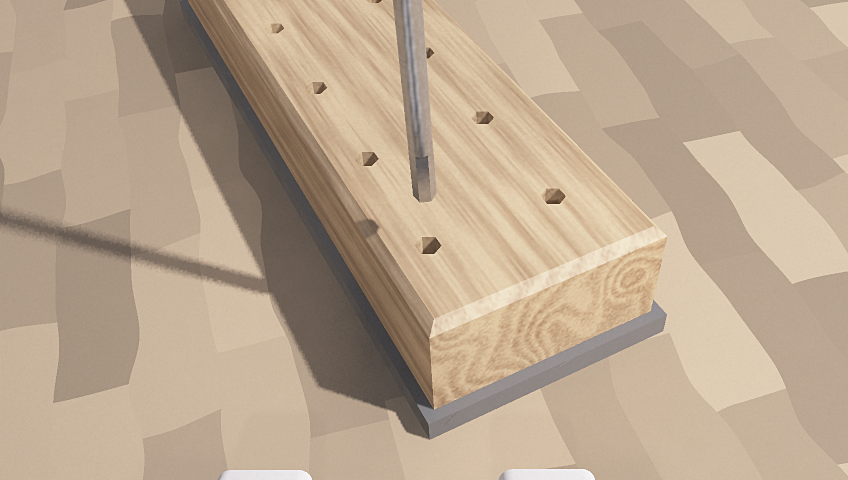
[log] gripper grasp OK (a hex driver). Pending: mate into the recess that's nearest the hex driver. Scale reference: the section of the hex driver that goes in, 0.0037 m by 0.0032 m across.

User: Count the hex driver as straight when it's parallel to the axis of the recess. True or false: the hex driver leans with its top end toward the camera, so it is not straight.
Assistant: True

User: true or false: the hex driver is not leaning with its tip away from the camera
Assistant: false

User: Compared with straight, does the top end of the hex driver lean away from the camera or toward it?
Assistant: toward

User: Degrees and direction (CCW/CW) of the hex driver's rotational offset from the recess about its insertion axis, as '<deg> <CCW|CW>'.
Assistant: 7 CCW

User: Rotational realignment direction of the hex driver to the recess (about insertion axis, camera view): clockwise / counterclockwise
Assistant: clockwise

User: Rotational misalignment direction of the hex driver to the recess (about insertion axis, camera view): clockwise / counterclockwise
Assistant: counterclockwise
